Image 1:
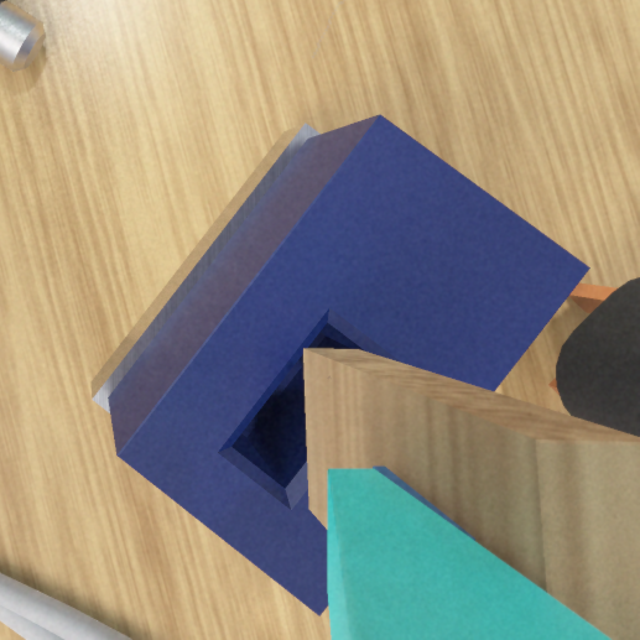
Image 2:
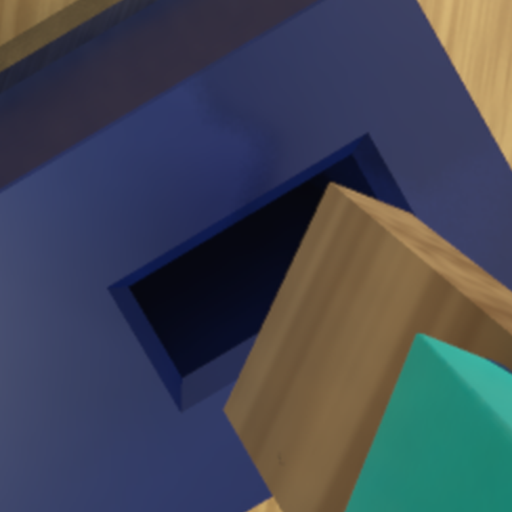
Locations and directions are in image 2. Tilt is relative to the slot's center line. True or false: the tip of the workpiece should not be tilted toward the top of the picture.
True
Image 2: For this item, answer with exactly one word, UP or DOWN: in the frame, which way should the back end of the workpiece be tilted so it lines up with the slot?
UP
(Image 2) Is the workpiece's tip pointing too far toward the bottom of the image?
No
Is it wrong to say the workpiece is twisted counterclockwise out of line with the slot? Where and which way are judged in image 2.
No
